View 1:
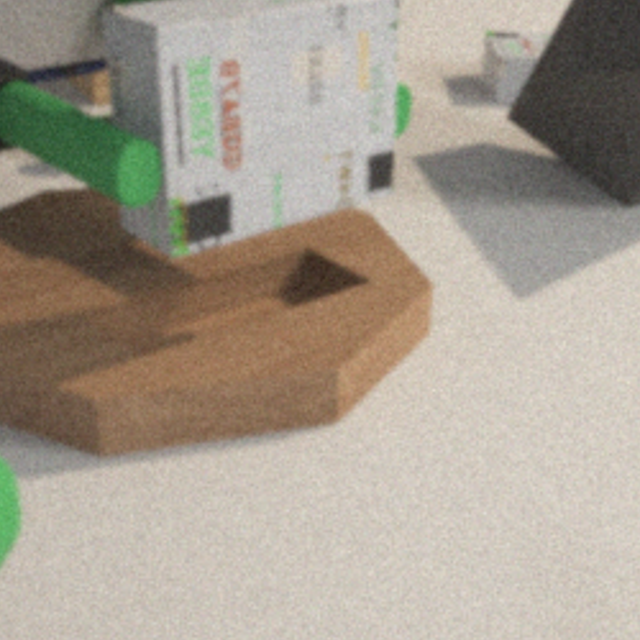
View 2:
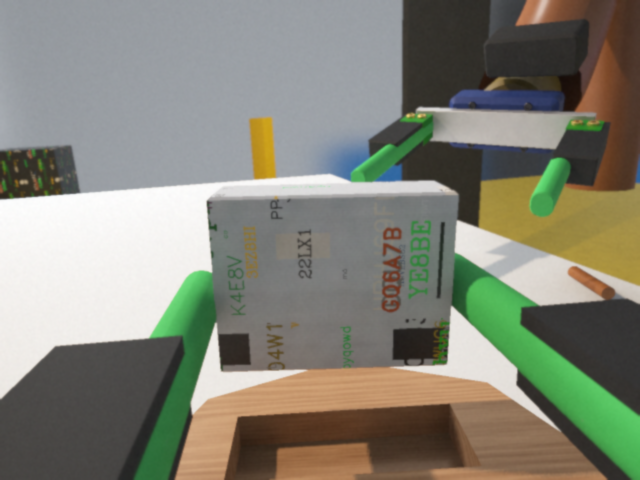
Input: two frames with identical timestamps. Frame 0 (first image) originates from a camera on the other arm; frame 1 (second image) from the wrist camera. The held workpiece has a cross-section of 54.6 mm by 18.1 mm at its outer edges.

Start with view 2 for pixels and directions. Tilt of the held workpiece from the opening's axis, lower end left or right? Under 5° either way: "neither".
neither
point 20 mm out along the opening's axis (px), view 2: (346, 370)
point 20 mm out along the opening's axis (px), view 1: (231, 209)
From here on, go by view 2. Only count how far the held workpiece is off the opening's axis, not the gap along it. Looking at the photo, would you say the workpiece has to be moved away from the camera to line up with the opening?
No
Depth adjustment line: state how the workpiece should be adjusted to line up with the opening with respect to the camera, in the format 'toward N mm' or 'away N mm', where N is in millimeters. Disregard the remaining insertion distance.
toward 7 mm
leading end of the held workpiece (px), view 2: (332, 351)
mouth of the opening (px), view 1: (232, 296)
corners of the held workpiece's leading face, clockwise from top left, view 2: (234, 338), (425, 333), (443, 365), (223, 372)
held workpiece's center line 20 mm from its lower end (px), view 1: (261, 117)
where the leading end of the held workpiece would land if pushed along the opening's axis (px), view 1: (264, 305)
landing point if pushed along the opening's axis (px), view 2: (335, 420)
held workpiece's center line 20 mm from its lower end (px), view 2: (331, 279)
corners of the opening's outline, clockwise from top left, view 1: (78, 313), (308, 248), (373, 281), (139, 357)
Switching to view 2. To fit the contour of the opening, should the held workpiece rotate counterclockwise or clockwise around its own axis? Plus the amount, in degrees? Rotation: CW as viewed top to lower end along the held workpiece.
0°
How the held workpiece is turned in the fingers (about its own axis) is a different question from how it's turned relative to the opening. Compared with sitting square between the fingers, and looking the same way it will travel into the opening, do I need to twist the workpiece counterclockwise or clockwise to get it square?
counterclockwise
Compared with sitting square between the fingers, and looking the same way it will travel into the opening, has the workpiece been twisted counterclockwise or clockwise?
clockwise
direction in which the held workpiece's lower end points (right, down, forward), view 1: [-0.04, 0.87, 0.49]
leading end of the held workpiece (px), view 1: (263, 212)
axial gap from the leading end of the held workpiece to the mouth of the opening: 21 mm
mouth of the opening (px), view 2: (348, 438)
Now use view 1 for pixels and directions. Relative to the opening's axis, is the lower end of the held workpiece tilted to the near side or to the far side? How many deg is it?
1° to the far side
